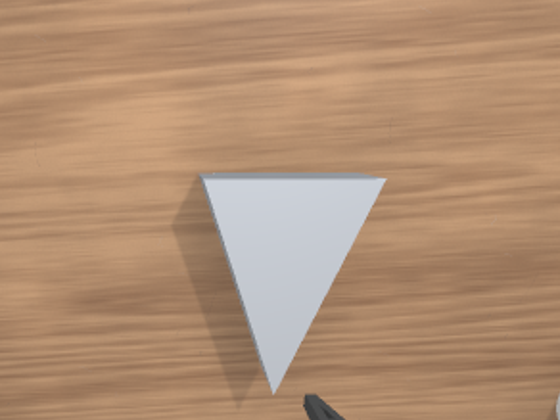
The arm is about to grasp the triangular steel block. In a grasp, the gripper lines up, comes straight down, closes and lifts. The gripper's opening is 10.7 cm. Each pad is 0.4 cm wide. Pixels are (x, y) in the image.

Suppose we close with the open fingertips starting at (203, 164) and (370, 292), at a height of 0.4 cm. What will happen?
It slips out of the fingers as they lift.
